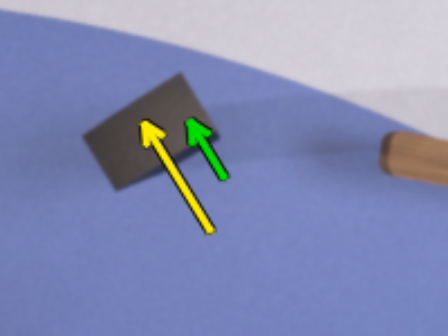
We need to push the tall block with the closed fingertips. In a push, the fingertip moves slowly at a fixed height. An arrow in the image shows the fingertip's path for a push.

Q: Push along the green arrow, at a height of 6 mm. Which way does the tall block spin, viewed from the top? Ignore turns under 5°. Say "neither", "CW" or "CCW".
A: CCW
